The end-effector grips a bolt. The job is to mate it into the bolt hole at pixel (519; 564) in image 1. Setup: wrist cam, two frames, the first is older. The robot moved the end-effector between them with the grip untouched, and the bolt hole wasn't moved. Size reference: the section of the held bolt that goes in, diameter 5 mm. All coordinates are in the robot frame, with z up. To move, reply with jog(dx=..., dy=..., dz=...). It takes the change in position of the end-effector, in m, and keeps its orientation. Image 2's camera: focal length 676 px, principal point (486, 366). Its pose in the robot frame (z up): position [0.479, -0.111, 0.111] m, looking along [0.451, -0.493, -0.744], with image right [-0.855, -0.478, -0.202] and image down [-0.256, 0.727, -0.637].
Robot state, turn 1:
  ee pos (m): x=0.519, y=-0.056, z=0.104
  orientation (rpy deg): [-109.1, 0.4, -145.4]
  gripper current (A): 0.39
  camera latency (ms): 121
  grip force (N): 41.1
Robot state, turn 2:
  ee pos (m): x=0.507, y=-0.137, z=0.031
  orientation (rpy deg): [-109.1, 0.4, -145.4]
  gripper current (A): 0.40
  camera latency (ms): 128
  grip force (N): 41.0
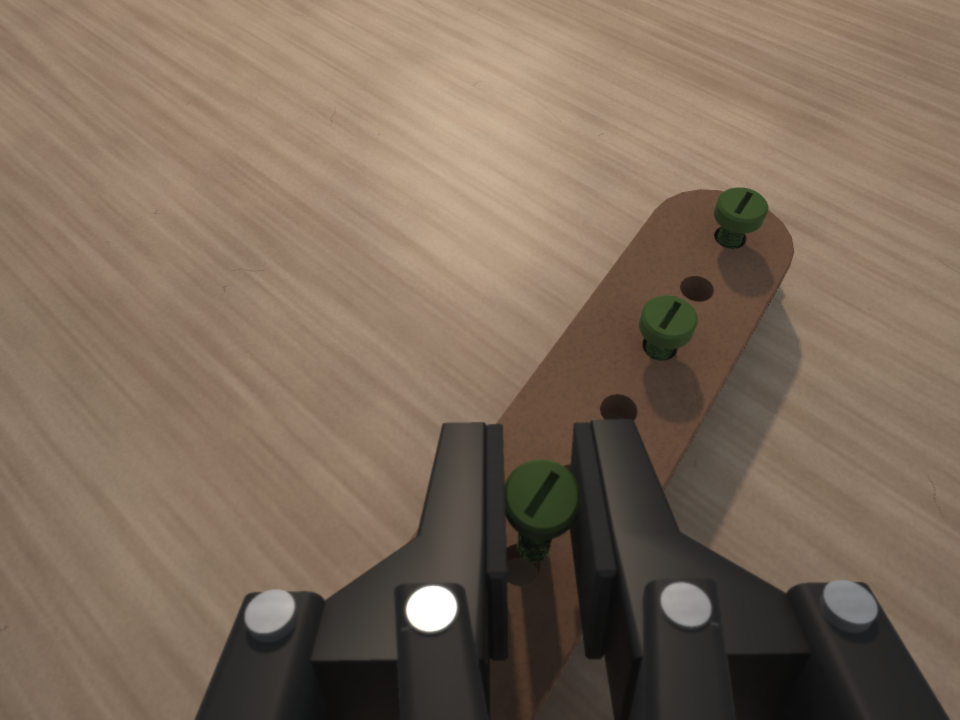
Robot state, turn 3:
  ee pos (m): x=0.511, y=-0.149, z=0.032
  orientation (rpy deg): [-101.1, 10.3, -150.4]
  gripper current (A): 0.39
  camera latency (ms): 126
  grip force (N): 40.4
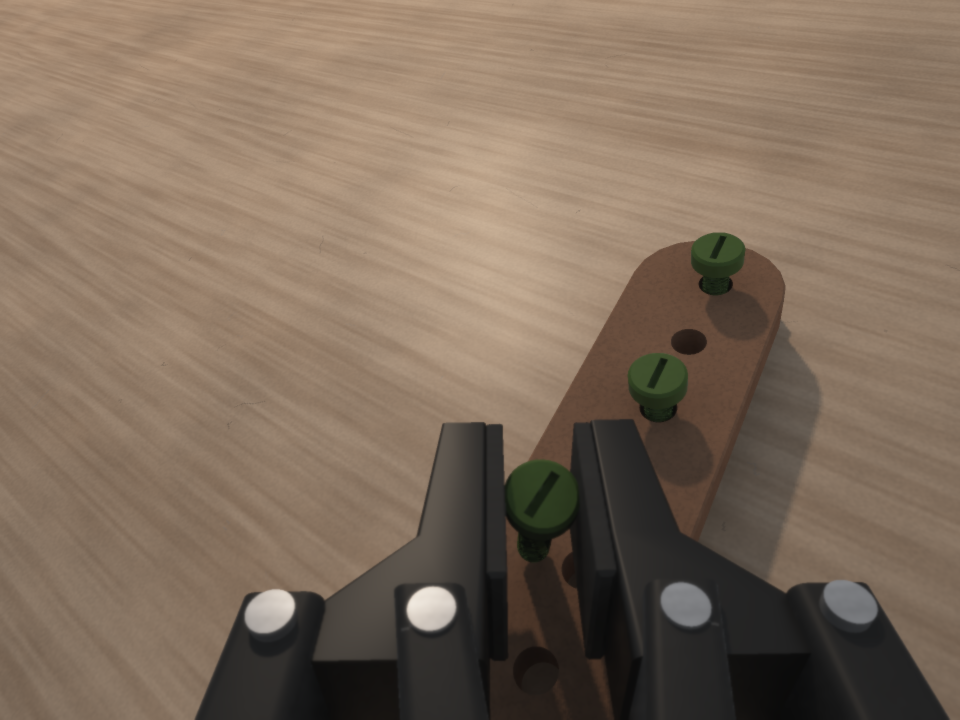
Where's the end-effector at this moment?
x=0.511, y=-0.149, z=0.032
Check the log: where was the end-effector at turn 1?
x=0.519, y=-0.056, z=0.104
